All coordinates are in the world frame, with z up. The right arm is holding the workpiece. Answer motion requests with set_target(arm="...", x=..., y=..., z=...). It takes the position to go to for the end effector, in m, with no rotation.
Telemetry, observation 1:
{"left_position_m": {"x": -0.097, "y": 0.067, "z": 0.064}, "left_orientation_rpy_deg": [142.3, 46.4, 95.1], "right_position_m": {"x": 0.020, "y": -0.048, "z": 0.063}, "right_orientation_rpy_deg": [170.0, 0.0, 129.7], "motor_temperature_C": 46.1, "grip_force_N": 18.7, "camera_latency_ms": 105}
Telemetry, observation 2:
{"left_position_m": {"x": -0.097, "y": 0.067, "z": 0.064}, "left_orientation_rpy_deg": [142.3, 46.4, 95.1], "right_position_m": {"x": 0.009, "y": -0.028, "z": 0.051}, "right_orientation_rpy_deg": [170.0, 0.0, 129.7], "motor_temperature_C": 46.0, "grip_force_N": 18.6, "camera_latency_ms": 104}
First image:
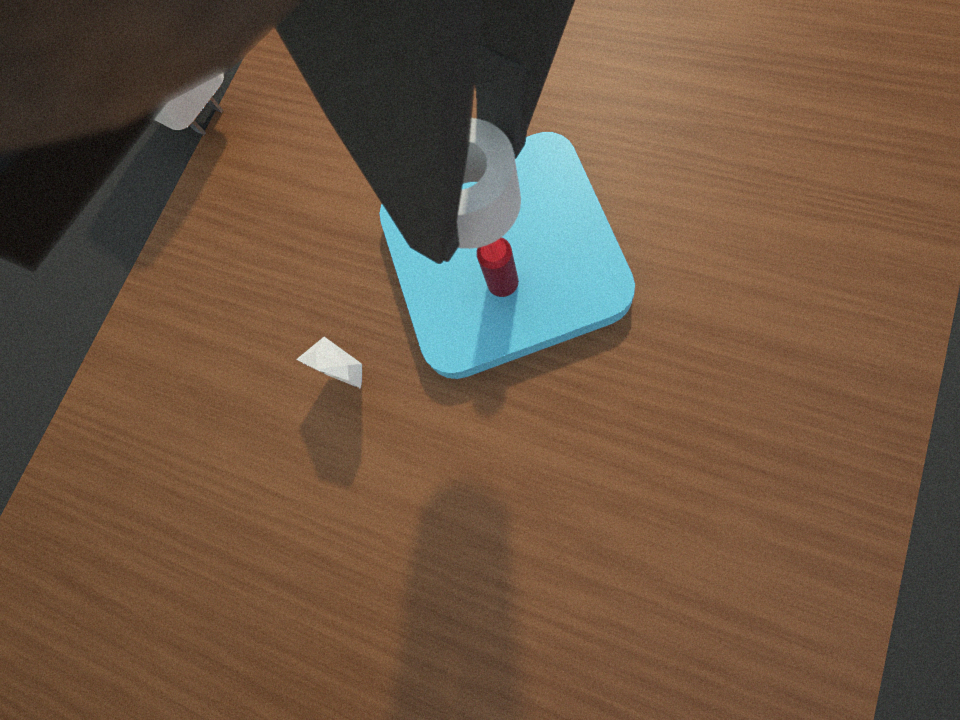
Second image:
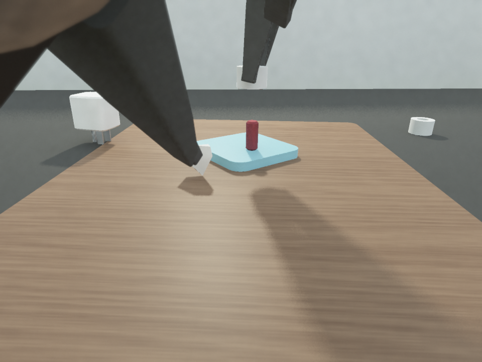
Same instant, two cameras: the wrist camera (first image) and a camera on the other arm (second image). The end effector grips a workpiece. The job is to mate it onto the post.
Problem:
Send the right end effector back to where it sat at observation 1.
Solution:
set_target(arm="right", x=0.020, y=-0.048, z=0.063)
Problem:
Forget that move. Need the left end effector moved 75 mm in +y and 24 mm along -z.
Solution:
set_target(arm="left", x=-0.097, y=0.142, z=0.040)
